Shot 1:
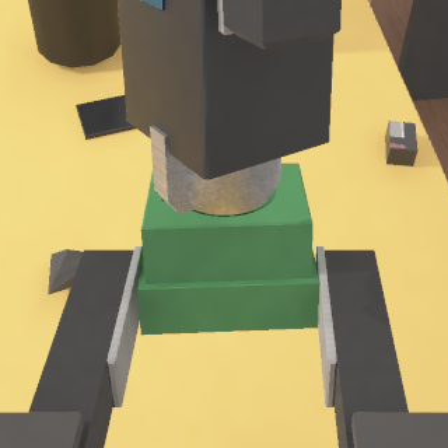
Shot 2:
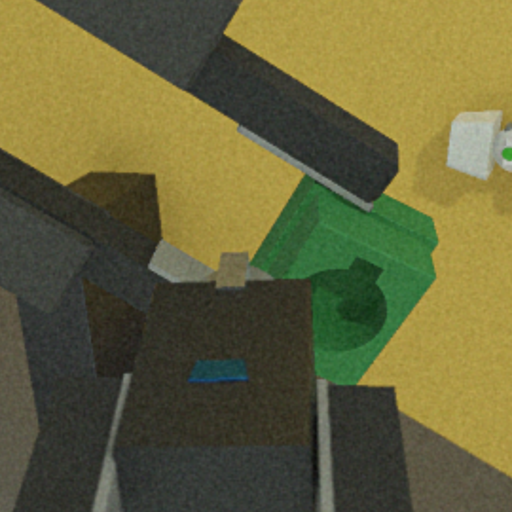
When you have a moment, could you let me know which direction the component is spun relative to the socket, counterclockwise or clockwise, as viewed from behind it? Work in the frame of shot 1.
Counterclockwise
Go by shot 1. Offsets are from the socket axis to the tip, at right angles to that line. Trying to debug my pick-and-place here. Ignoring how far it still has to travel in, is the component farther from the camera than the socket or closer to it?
Closer
